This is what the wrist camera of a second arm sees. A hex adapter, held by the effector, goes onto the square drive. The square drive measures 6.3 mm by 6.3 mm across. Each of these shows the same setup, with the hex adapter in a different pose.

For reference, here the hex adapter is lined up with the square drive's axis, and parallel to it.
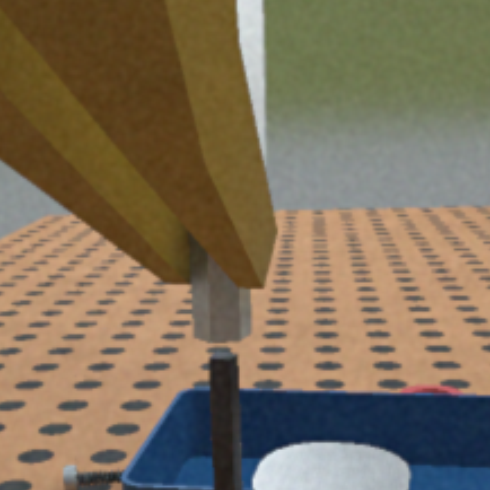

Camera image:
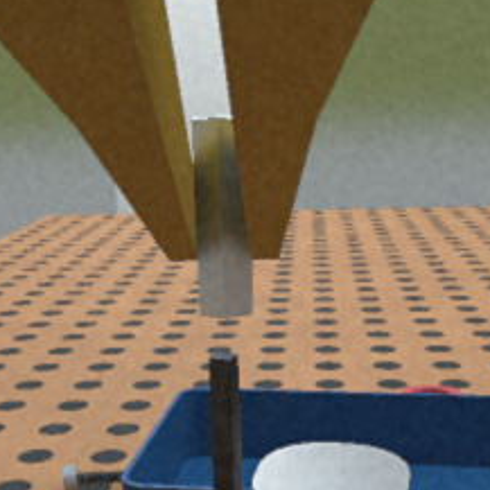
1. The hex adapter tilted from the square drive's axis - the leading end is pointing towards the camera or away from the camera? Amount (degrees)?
0 degrees

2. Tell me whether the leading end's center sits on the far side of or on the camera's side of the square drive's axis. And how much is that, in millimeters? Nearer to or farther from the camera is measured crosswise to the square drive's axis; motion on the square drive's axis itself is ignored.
2 mm to the camera's side

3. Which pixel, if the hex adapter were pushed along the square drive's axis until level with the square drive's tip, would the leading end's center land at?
[228, 357]

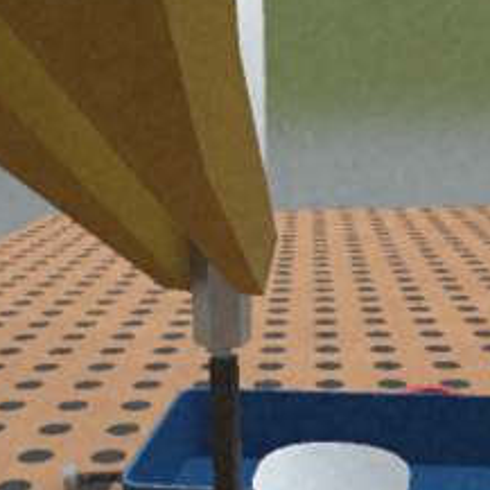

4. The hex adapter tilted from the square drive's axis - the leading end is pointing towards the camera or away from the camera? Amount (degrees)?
0 degrees

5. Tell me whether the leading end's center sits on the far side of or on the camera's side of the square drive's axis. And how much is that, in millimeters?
0 mm

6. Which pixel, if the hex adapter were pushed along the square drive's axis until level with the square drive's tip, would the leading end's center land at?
[223, 355]

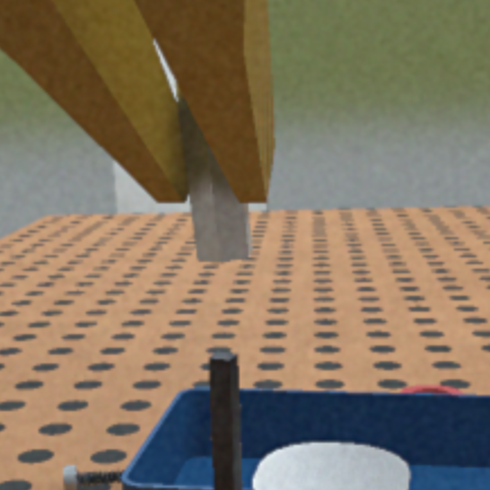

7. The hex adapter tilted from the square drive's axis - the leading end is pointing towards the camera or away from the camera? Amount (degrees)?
2 degrees away

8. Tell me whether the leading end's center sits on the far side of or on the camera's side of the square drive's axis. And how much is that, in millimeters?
3 mm to the far side

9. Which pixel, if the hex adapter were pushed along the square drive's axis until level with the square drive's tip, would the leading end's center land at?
[228, 352]

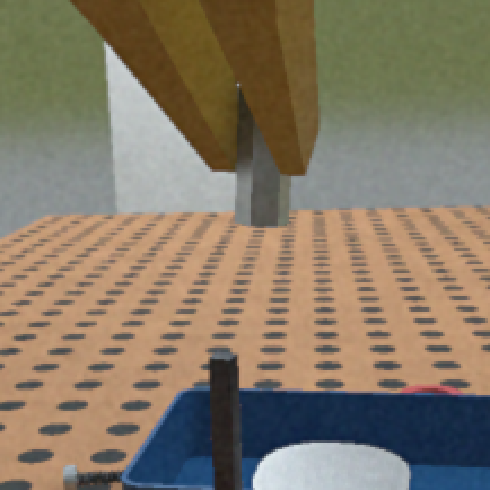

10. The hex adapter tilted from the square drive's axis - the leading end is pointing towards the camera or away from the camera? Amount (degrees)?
2 degrees towards

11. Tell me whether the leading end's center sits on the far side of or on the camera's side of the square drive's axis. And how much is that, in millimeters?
29 mm to the far side

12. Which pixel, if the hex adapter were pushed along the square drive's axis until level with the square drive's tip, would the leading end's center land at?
[263, 326]
